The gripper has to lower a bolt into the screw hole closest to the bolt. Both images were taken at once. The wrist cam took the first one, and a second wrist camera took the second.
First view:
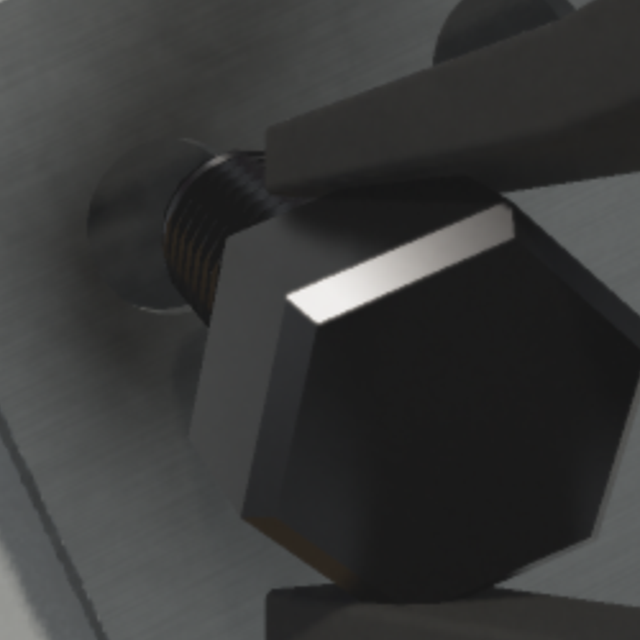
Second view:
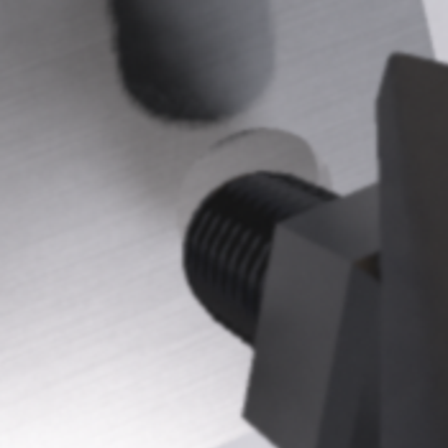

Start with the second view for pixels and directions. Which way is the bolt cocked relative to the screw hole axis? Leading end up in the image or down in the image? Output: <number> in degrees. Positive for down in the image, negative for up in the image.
11
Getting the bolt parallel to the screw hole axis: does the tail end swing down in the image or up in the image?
Down
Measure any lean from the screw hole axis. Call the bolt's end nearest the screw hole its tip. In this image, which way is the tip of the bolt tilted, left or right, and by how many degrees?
Left, 2 degrees
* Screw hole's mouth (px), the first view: (172, 226)
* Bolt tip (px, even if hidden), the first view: (243, 232)
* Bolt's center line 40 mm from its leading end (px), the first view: (409, 387)
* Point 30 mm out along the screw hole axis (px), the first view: (267, 248)
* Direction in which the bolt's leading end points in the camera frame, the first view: [-0.19, -0.40, 0.90]
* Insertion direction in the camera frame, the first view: [-0.20, -0.21, 0.96]
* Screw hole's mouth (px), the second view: (256, 206)
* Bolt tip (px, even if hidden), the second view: (257, 249)
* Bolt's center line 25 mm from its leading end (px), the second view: (364, 310)
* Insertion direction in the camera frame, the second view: [-0.39, -0.41, 0.83]
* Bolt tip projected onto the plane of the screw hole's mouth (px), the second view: (222, 206)
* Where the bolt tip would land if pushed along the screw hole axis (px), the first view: (209, 225)
